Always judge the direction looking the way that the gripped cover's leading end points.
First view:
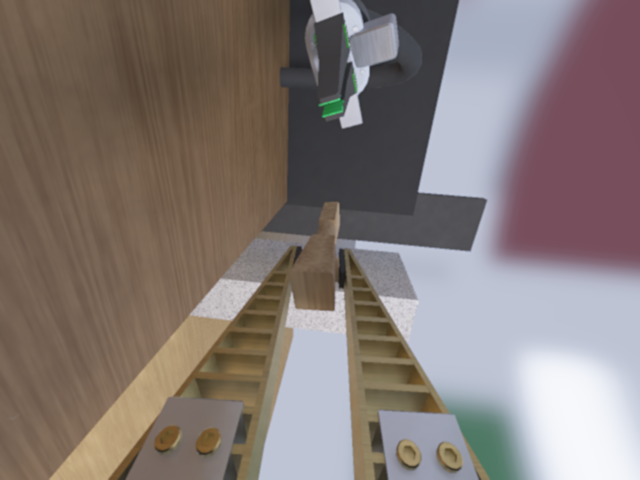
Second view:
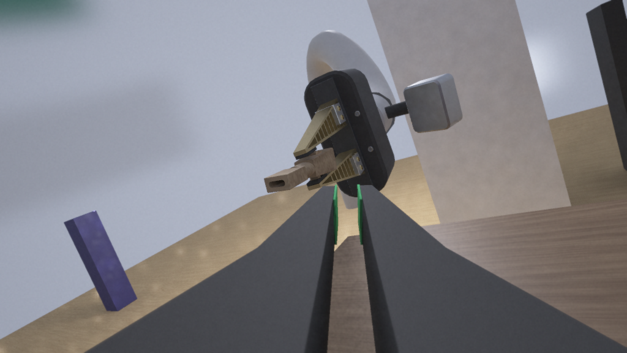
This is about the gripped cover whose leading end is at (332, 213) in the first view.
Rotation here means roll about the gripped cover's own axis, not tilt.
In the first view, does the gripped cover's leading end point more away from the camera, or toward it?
away
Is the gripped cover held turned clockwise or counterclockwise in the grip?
counterclockwise
